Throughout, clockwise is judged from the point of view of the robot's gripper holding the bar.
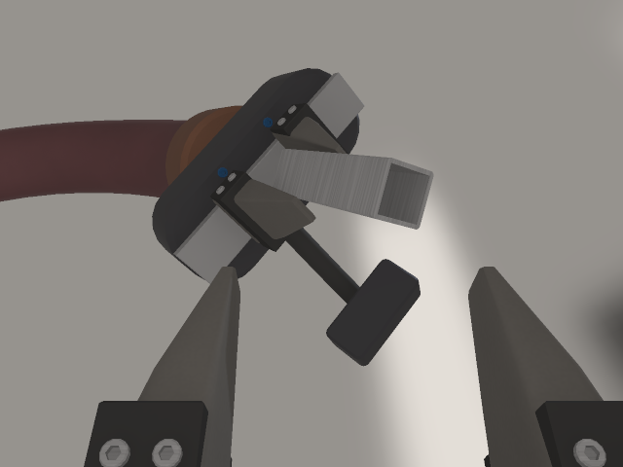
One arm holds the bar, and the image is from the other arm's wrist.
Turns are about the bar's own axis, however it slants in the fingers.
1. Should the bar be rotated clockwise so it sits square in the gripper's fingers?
no
